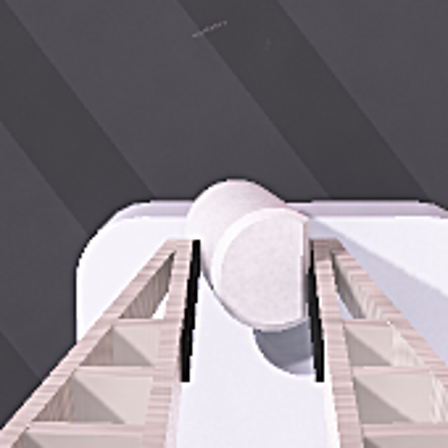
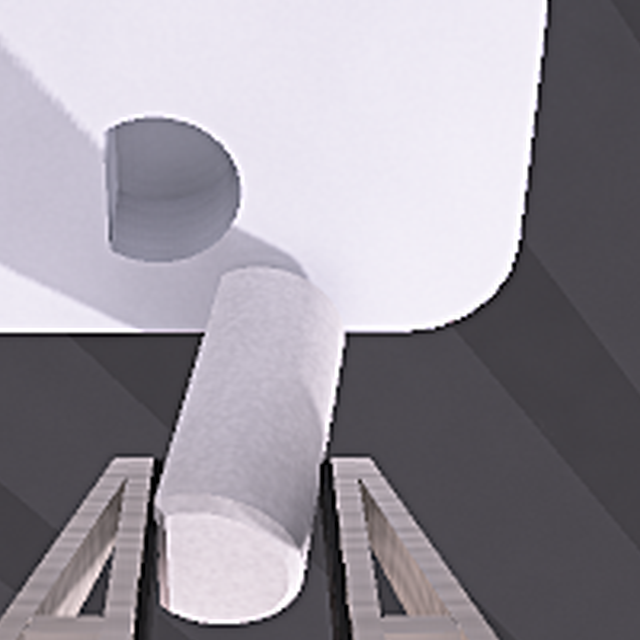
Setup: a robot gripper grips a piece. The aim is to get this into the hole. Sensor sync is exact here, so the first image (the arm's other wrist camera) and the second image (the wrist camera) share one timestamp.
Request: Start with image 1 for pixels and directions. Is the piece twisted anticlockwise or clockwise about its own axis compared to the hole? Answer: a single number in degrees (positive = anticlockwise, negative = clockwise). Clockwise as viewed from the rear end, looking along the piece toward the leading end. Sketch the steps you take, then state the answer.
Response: Across its leading end, its midline runs from [202, 231] to [267, 229]
Matched to the hole, that would run from [202, 231] to [267, 229]
So it's rolled about 0°
Final answer: 0

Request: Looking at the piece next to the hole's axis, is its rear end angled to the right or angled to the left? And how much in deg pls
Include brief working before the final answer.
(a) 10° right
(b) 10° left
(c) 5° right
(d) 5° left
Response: Leading end at [235, 230]
30 mm back along its center line: [268, 264]
If it were straight, that would be at [229, 268]
The difference has a component of 39.0 px to the right
At about 7.63 px/mm, that's 39.0 / 7.63 = 5.1 mm
Its rear end leans asin(5.1 / 30) = 10° that way, so its leading end points to the left
Final answer: a

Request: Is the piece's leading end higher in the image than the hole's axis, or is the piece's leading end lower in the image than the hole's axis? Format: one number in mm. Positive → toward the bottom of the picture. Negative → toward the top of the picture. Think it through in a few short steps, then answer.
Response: Leading end at [235, 230], hole at [305, 325]
Gap along the axis ≈ 0.8 mm
Pushed straight in, it lands at [235, 229]
Its miss has a component of 96.3 px toward the top of the picture
Scale that way ≈ 6.14 px/mm
Offset = 96.3 / 6.14 = 15.7 mm
Final answer: -15.7

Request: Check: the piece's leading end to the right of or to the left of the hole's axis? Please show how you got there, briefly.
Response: Leading end at [235, 230], hole at [305, 325]
Gap along the axis ≈ 0.8 mm
Pushed straight in, it lands at [235, 229]
Its miss has a component of 70.3 px to the left
Scale that way ≈ 6.31 px/mm
Offset = 70.3 / 6.31 = 11.1 mm
Final answer: Left
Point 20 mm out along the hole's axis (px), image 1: [310, 360]
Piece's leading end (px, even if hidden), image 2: [268, 325]
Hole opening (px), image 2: [156, 192]
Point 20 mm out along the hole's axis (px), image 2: [146, 312]
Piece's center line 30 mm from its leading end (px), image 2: [217, 530]
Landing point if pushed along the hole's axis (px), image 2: [268, 320]
